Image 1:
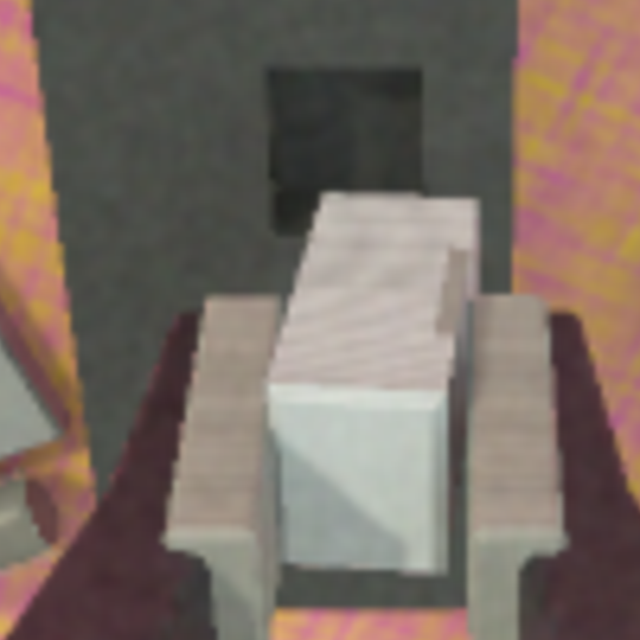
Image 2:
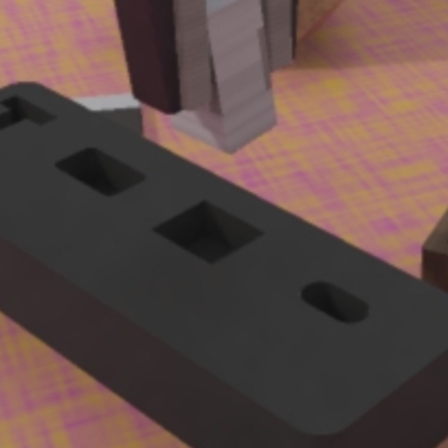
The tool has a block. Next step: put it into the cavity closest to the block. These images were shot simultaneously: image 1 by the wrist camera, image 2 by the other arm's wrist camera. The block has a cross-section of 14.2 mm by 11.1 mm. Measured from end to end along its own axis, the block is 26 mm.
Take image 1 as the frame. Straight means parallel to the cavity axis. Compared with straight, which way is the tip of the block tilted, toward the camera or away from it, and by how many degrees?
Away from the camera, 1.7°
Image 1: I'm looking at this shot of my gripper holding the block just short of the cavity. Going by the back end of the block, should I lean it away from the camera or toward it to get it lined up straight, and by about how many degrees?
Away from the camera, 1.7°
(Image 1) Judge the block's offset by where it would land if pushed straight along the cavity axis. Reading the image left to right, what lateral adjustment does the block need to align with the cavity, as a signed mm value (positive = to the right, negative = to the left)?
-5.0 mm
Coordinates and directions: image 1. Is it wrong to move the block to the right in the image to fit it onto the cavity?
Yes
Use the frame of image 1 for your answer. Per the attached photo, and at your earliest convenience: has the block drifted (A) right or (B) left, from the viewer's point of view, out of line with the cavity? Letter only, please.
A
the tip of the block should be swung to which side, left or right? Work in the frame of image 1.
left
